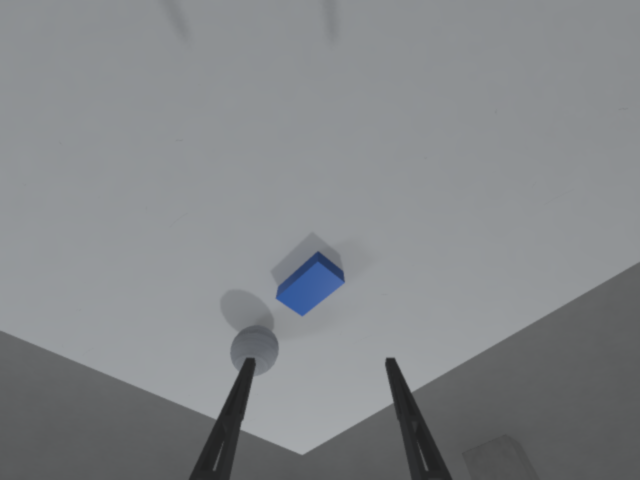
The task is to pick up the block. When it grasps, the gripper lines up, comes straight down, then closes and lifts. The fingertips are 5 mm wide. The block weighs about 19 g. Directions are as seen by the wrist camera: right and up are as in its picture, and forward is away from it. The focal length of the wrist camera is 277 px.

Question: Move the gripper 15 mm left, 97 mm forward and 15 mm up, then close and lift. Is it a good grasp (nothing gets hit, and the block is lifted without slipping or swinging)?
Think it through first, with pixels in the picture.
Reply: Open fingertips: (264, 290) and (338, 290)
Their height above the table: 7 mm
Way in: clear.
The fingers overlap it by 8 mm from their tips.
Width at the pads: 42 mm
Once gripped, the pads press on it about 10° from head-on.
Weight: about 19 g
Center of mass: (309, 284), 9 mm horizontally from the middle of where it's gripped
The pads can hold that.
Answer: Yes.

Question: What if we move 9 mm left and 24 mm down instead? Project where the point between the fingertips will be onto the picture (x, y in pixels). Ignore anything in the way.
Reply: (301, 412)

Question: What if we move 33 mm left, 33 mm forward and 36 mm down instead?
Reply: (263, 398)

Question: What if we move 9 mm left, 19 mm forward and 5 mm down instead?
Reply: (303, 354)

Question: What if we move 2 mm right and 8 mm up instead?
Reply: (325, 343)
